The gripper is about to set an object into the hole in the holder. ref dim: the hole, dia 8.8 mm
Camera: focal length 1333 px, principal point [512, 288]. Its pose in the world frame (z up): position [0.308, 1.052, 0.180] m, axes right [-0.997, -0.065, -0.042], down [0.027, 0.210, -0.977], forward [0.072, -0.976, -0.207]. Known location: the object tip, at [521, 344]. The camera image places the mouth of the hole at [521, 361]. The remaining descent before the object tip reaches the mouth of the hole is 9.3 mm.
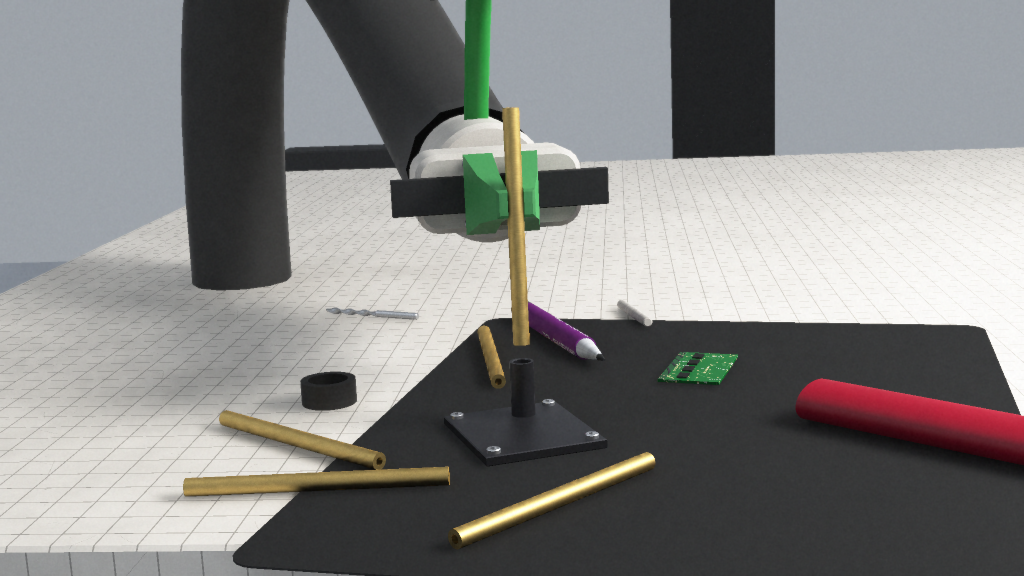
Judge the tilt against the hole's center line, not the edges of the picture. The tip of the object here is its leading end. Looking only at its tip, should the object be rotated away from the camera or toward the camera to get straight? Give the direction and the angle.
Away from the camera, 2.9°

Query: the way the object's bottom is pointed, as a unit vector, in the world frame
[-0.01, 0.05, -1.00]

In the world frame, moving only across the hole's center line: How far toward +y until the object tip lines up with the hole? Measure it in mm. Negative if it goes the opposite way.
-1.6

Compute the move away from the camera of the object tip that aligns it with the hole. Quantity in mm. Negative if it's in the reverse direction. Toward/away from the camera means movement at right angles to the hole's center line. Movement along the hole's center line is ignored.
1.6

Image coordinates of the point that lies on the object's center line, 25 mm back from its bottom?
[519, 294]

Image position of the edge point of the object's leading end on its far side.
[521, 342]

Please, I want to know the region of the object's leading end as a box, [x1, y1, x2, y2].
[513, 342, 529, 345]

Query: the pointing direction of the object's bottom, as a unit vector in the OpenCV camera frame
[0.05, 0.99, 0.16]

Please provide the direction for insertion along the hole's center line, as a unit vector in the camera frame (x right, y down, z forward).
[0.04, 0.98, 0.21]

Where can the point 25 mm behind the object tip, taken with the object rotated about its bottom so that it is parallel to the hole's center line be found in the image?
[519, 295]

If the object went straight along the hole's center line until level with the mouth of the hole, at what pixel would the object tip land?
[522, 361]

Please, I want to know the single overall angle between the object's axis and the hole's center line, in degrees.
2.9°
